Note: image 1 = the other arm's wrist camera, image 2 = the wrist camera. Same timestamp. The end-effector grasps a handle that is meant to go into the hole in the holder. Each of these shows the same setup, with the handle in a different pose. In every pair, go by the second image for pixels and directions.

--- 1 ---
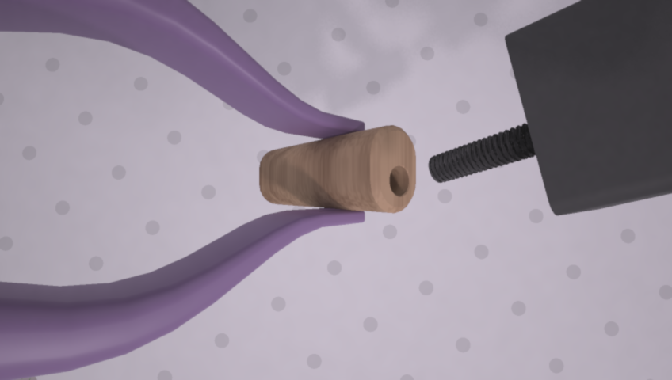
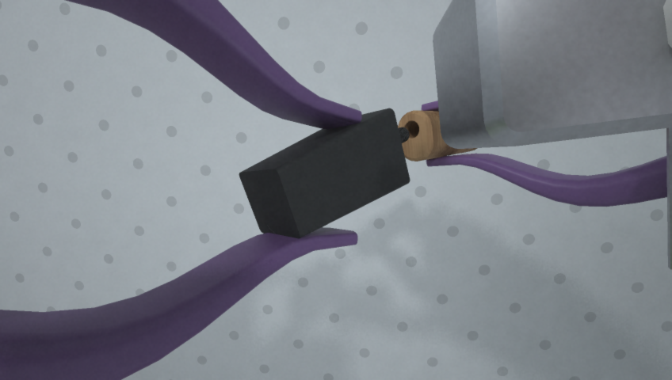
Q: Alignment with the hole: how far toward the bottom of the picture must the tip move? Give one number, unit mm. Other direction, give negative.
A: -2
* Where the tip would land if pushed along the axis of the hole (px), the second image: (418,133)

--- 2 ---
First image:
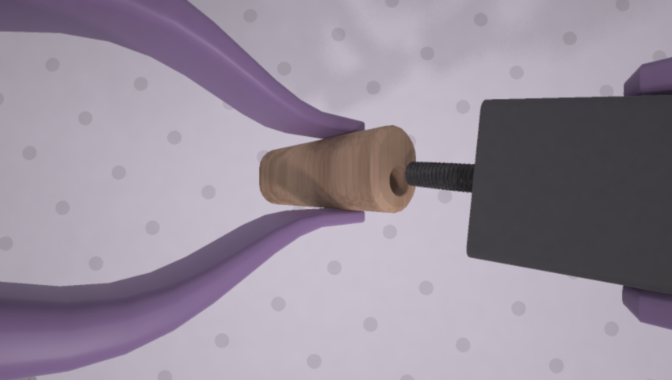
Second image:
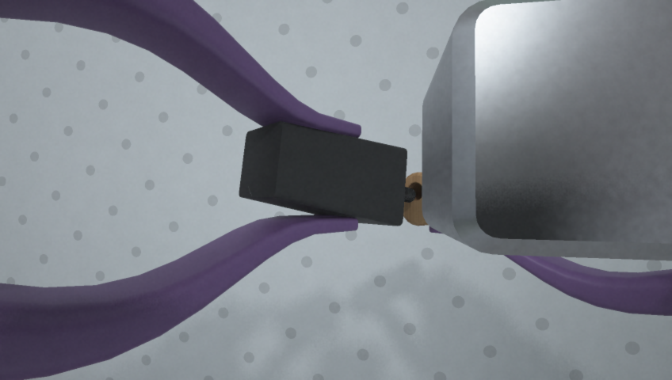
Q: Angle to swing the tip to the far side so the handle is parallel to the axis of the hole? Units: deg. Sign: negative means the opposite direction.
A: 0
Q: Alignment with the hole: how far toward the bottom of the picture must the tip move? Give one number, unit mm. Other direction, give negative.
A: -2
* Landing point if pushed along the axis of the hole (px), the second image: (414,195)
